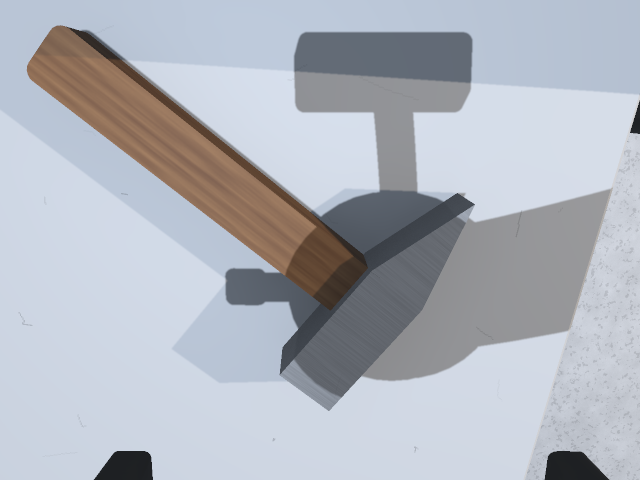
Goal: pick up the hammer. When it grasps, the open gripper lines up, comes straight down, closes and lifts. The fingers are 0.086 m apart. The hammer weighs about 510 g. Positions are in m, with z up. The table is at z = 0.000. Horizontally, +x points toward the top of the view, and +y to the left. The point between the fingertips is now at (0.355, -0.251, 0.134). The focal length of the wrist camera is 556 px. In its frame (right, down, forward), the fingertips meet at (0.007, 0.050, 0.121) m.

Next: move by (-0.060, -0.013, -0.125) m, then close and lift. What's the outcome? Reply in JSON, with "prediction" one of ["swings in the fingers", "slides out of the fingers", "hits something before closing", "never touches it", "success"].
{"prediction": "never touches it"}

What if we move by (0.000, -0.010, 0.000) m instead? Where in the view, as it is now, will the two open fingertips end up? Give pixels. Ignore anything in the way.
(199, 469) and (592, 469)
